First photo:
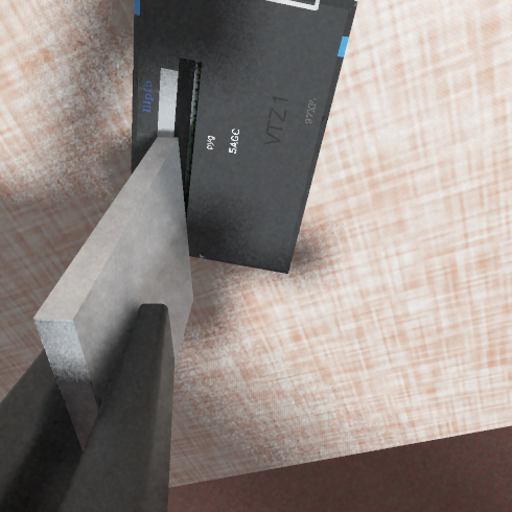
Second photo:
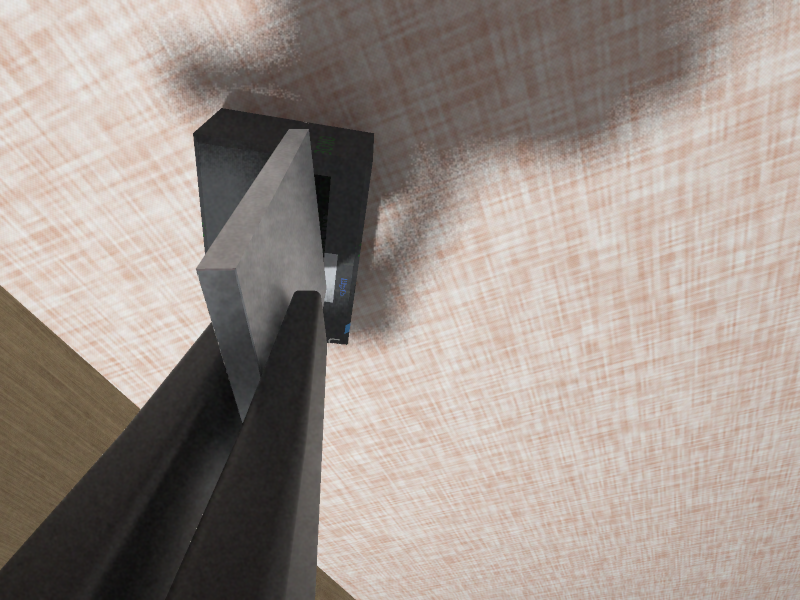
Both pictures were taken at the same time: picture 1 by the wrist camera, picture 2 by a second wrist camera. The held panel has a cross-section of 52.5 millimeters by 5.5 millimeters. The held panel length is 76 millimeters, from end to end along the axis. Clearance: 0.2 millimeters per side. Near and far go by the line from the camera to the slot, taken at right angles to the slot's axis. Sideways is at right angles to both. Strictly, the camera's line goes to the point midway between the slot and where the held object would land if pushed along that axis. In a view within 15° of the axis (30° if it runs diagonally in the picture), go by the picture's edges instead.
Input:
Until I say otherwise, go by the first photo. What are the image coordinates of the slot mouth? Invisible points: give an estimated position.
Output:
[182, 160]
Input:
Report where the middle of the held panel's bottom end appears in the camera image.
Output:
[177, 227]
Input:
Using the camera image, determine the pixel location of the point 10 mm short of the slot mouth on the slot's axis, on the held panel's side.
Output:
[175, 171]
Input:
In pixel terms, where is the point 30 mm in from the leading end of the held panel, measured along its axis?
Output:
[154, 284]
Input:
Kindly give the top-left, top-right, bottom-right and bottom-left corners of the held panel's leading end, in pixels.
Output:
[157, 136], [178, 137], [193, 298], [177, 298]
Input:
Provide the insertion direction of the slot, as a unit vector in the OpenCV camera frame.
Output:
[0.06, -0.59, 0.81]
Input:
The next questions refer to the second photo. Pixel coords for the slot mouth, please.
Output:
[316, 247]
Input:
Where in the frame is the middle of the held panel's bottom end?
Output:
[309, 216]
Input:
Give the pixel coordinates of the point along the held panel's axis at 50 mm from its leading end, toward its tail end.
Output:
[280, 311]
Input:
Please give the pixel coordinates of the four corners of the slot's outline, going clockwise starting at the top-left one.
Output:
[311, 173], [330, 176], [320, 307], [304, 306]
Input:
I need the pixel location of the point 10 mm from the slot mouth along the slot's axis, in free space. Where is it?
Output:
[312, 262]
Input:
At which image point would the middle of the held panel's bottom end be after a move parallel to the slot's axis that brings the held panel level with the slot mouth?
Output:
[313, 203]
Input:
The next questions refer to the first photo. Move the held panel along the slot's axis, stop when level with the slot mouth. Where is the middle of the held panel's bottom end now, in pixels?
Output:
[183, 213]
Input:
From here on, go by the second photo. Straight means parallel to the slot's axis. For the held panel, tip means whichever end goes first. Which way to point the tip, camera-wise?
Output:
Toward the camera.
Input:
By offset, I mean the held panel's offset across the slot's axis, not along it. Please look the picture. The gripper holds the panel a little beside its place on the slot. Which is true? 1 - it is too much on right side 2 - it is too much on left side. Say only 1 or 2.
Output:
2
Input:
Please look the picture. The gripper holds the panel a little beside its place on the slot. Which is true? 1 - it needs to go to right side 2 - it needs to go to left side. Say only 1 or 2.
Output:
1
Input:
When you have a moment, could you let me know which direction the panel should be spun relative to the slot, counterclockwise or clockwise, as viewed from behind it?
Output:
Clockwise
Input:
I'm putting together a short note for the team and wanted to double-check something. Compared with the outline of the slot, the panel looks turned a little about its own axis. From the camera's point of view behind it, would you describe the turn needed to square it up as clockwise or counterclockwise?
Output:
Clockwise
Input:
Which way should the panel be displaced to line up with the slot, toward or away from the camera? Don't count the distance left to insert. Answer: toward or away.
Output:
away
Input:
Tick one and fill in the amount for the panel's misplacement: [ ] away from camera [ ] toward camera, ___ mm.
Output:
Toward camera, 16.1 mm
